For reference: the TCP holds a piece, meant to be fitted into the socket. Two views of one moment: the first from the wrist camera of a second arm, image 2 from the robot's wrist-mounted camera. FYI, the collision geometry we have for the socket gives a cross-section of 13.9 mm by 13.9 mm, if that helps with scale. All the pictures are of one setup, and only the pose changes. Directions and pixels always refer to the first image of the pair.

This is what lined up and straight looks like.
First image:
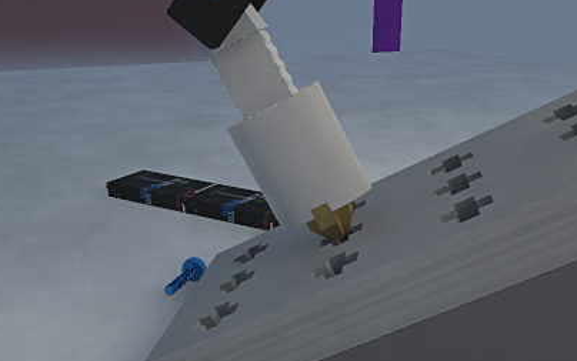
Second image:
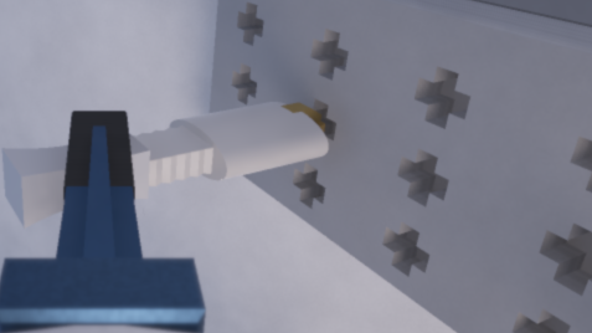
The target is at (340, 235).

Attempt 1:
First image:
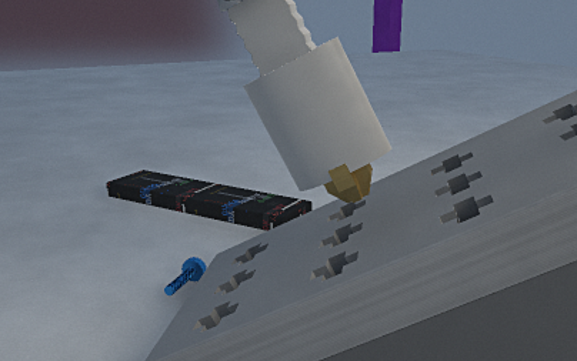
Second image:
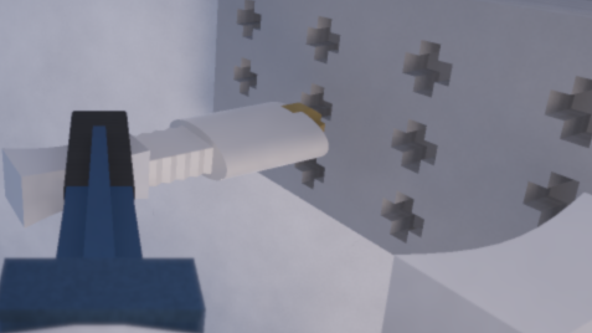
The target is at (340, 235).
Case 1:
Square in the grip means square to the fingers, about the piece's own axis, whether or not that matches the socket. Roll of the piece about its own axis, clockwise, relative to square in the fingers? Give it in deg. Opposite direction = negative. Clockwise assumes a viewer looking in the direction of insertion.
0.0
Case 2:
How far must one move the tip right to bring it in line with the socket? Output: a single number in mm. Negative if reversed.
-9.8

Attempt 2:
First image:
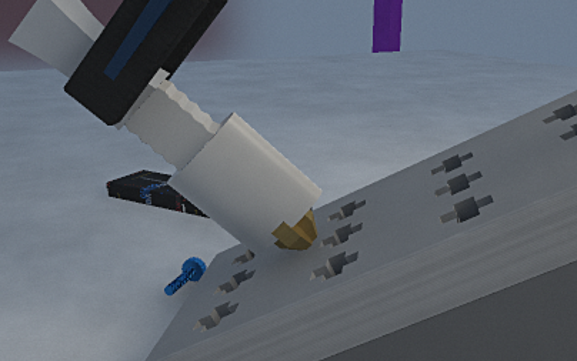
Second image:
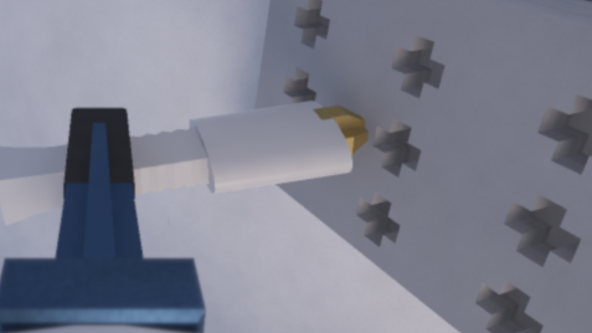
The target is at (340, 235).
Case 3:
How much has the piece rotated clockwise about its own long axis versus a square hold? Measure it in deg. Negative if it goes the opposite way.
5.5
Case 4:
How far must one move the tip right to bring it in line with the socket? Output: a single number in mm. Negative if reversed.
9.1
